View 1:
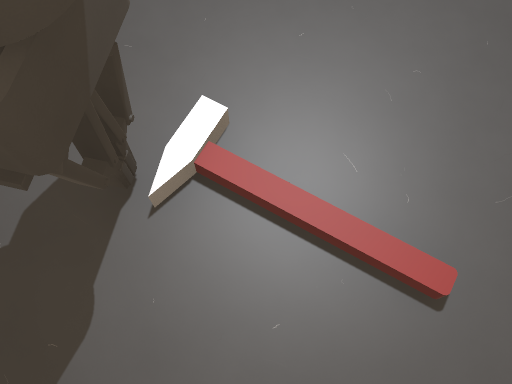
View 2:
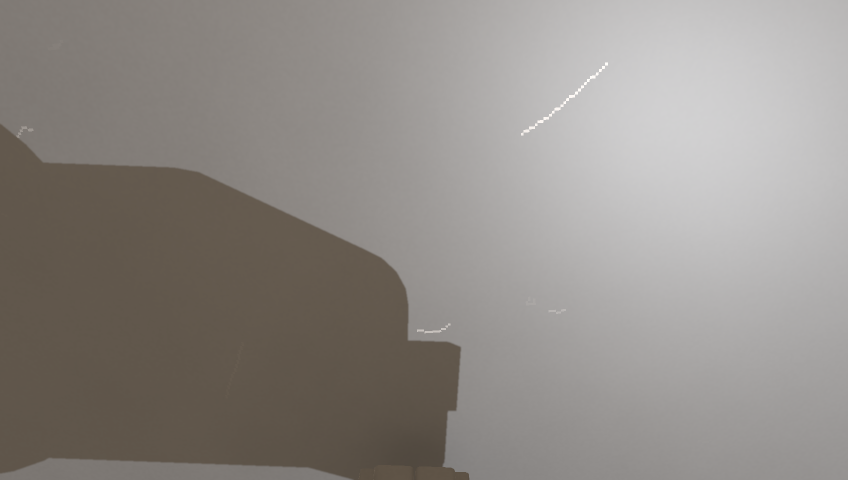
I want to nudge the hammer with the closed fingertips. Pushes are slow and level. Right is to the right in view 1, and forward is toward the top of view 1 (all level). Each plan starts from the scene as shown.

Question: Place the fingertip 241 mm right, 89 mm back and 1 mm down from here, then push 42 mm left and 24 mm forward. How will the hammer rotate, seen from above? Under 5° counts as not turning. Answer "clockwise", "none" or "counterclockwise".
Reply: none

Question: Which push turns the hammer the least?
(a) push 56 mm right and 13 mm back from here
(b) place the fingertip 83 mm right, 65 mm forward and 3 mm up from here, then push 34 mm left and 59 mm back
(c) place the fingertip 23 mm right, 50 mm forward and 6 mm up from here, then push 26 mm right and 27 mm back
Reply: (c)

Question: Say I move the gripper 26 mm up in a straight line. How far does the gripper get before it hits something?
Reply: All the way
